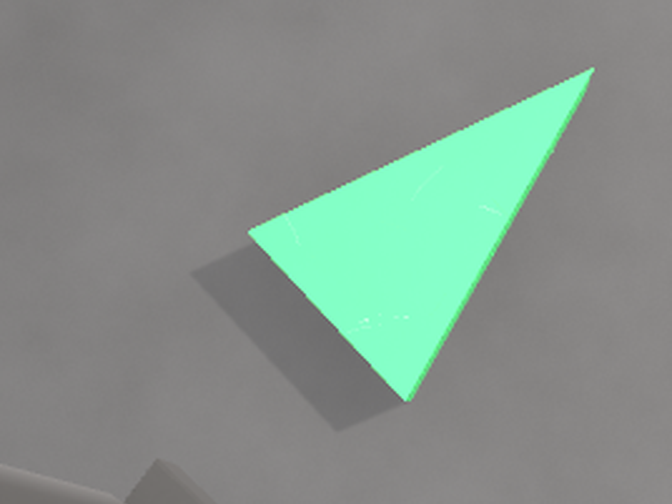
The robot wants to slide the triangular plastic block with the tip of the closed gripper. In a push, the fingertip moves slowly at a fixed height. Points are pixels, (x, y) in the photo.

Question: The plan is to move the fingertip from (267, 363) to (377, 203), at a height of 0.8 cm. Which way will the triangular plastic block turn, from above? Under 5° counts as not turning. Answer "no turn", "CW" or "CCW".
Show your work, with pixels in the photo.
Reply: In the photo, it goes mostly up.
The center of mass is at (418, 240).
The push's line passes left of the center of mass.
Pushing up, left of the center of mass, turns it clockwise.
Answer: CW
